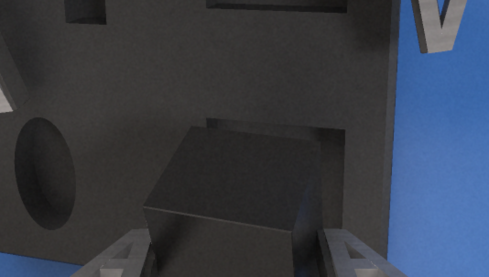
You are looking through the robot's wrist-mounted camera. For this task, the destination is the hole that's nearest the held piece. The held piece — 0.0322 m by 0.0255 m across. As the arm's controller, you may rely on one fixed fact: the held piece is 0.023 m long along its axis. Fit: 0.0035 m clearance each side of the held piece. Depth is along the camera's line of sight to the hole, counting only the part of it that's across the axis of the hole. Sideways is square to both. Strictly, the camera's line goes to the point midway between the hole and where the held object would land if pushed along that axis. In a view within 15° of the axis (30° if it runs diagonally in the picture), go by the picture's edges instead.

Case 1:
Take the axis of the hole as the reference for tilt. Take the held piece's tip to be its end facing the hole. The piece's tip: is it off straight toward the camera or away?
Toward, by 17°.

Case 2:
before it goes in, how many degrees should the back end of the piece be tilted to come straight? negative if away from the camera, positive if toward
+17°

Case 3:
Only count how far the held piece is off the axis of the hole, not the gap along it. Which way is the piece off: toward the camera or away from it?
Toward the camera, 10.2 mm.

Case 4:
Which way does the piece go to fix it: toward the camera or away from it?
Away from the camera, 10.2 mm.
